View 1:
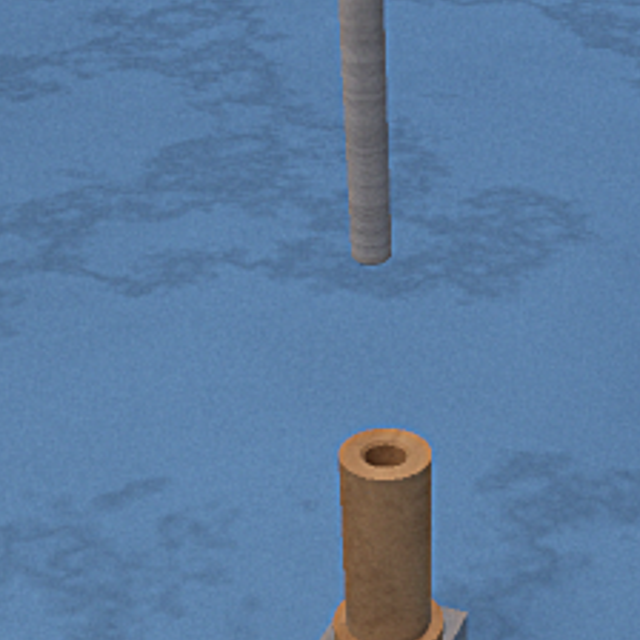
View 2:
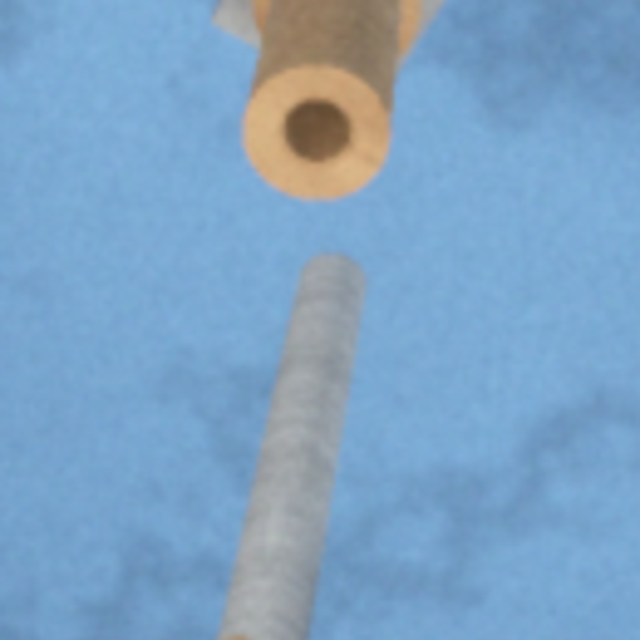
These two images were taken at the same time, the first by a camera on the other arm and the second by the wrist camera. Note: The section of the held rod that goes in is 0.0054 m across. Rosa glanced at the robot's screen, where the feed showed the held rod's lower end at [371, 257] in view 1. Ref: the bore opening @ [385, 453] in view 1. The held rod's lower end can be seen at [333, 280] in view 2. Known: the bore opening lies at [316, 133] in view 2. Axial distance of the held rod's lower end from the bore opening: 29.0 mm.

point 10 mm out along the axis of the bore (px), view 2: [308, 182]
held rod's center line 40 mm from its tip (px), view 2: [275, 576]
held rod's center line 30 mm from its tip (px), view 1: [362, 27]

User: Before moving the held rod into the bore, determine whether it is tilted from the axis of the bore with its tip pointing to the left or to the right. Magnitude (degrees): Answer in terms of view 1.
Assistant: right, 1 deg
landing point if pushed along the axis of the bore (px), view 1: [376, 441]
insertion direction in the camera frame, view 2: [0.05, -0.35, 0.93]

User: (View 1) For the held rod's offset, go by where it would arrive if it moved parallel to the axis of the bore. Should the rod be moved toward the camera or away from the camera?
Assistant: toward the camera

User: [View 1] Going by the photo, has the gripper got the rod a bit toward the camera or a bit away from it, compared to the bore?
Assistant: A bit away from the camera, 3.1 mm.
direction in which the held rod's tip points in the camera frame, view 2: [0.09, -0.33, 0.94]
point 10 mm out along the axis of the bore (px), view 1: [384, 393]
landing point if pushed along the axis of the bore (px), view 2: [352, 126]

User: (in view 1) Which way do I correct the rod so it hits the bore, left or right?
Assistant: right

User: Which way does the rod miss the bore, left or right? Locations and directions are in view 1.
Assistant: left

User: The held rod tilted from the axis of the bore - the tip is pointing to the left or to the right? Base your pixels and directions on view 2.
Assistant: right

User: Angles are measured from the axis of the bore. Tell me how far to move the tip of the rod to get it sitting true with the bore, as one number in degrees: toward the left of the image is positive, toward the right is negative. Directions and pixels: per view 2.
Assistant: 2°
